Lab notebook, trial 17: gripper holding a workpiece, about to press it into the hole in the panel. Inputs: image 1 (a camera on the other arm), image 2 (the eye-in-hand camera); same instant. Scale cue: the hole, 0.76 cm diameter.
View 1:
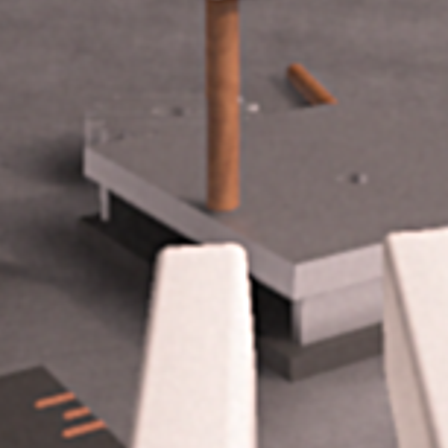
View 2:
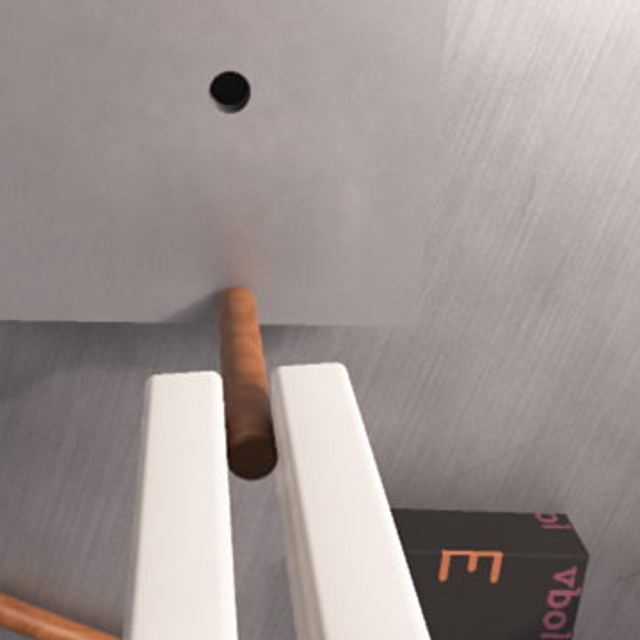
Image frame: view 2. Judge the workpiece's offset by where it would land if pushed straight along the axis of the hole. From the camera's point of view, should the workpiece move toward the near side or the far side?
Toward the near side.
